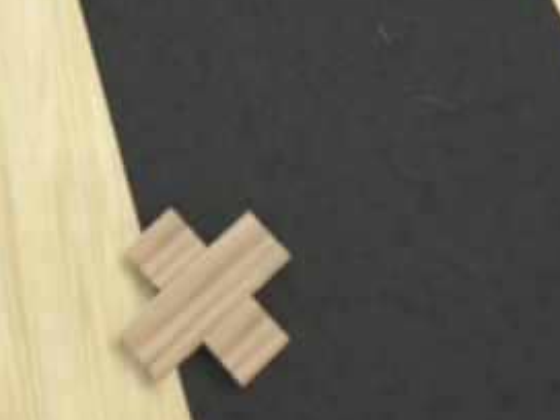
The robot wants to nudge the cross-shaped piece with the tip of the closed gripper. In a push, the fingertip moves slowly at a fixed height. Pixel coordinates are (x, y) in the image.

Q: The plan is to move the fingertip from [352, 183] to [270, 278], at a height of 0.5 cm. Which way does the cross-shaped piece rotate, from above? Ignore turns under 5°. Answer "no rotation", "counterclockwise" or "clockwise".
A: clockwise
